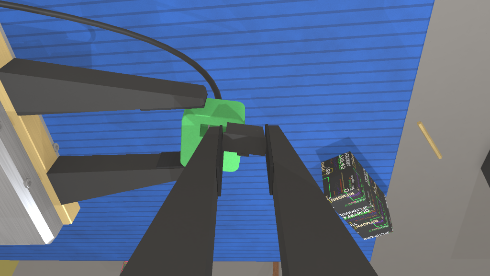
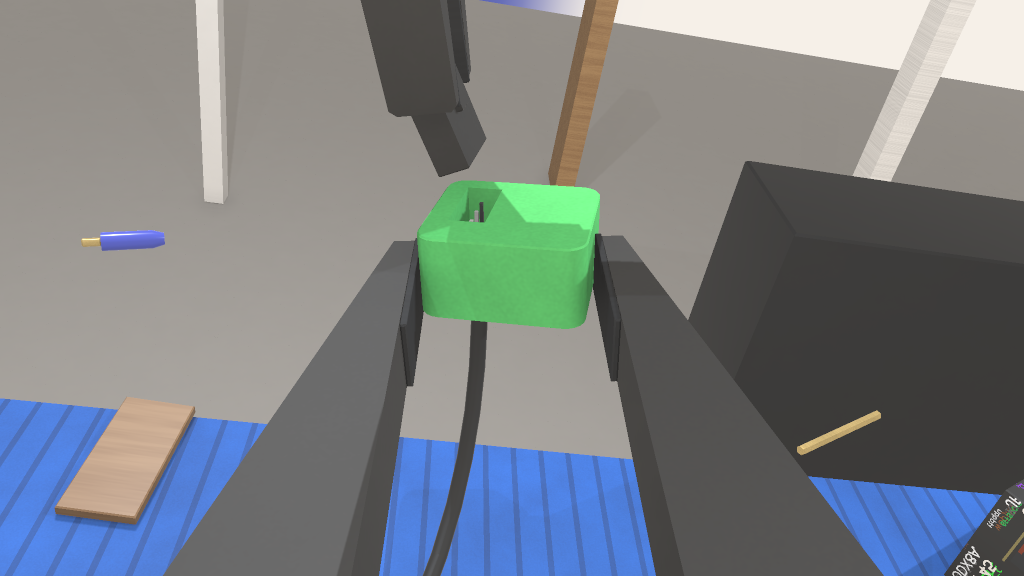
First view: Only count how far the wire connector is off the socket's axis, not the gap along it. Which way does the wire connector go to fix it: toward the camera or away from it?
Away from the camera, 4.6 mm.

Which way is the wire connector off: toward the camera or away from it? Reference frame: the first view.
Toward the camera, 4.6 mm.

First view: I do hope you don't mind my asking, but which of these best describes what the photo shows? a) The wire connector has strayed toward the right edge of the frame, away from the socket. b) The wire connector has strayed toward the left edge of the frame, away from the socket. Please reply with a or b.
a

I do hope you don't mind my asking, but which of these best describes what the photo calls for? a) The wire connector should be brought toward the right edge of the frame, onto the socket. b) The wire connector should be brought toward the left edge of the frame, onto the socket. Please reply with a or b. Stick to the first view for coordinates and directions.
b

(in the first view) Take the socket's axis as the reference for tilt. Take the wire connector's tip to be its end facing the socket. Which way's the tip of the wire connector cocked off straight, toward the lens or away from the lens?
Away

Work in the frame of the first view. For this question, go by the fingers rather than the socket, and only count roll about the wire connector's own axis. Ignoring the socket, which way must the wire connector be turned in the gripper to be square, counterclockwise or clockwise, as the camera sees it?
It must be turned counterclockwise in the gripper.

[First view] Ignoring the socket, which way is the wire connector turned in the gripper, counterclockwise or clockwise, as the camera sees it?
It's turned clockwise in the gripper.

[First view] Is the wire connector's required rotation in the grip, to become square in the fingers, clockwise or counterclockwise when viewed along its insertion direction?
Counterclockwise
